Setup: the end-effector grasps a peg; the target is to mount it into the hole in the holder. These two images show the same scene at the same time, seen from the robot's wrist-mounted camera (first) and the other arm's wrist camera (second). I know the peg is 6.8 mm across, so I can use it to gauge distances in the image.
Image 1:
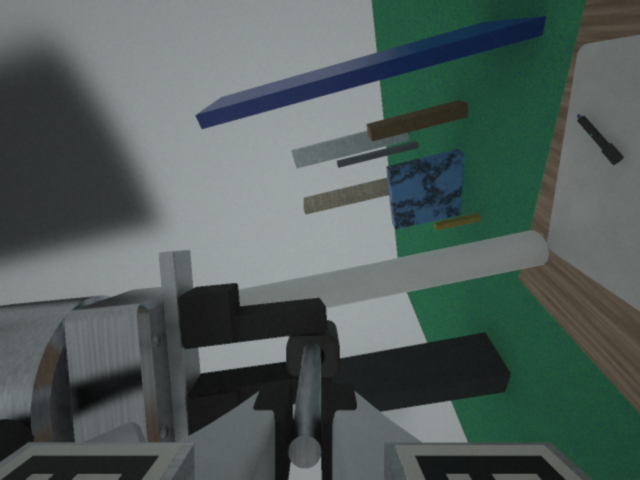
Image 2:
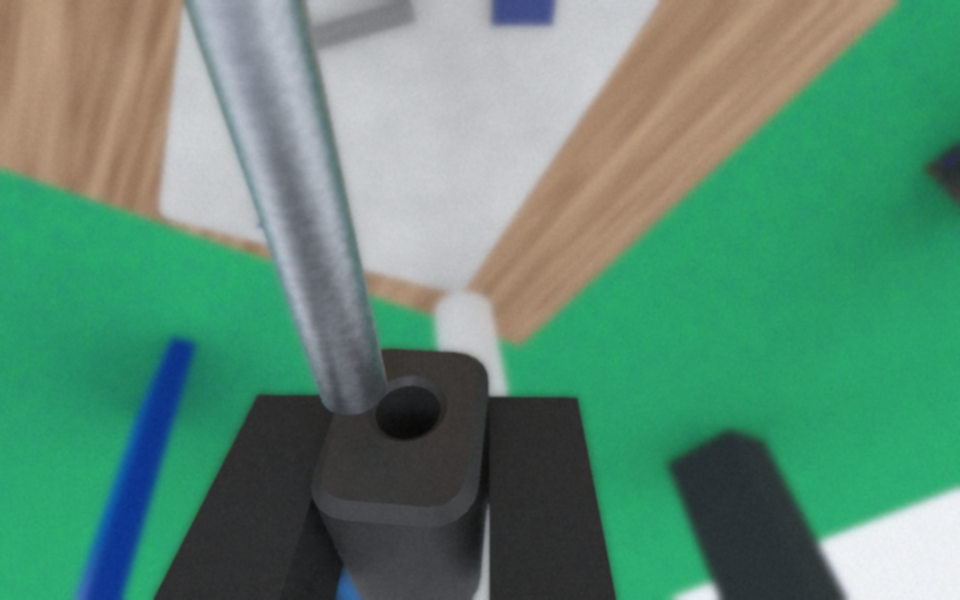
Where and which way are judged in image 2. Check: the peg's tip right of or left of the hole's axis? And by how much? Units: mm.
5.0 mm left
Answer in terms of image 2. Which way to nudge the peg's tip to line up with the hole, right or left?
Right
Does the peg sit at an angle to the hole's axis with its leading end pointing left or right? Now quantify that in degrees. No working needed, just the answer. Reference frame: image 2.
0 degrees
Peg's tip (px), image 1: [312, 350]
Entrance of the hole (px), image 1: [316, 357]
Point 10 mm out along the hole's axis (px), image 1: [315, 368]
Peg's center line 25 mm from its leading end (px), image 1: [309, 382]
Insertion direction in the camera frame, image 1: [0.00, 0.00, 1.00]
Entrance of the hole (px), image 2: [407, 407]
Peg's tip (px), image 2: [354, 387]
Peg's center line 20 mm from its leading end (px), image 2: [310, 228]
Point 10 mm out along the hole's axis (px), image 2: [396, 346]
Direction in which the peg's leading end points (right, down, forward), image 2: [0.02, 0.74, 0.67]
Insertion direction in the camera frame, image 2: [0.02, 0.74, 0.67]
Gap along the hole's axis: 5.0 mm
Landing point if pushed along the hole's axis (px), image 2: [362, 416]
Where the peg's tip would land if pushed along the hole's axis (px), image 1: [312, 346]
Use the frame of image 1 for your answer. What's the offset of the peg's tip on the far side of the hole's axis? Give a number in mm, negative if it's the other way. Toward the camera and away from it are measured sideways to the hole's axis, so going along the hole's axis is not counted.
-4.6
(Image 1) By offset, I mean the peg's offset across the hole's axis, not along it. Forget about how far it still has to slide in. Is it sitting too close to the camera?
Yes
